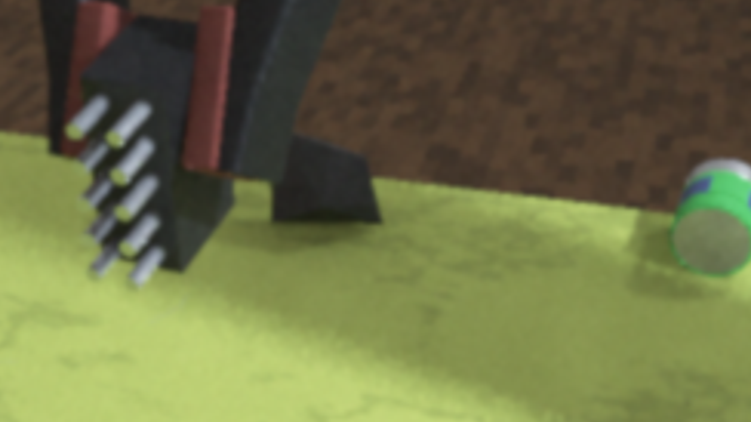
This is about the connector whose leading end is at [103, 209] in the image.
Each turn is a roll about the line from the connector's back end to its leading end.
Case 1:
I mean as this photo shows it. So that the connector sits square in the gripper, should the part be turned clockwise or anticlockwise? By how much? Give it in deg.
Anticlockwise, 6°
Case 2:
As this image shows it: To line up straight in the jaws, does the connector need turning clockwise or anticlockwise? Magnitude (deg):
Anticlockwise, 6°
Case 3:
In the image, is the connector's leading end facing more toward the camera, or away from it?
Toward
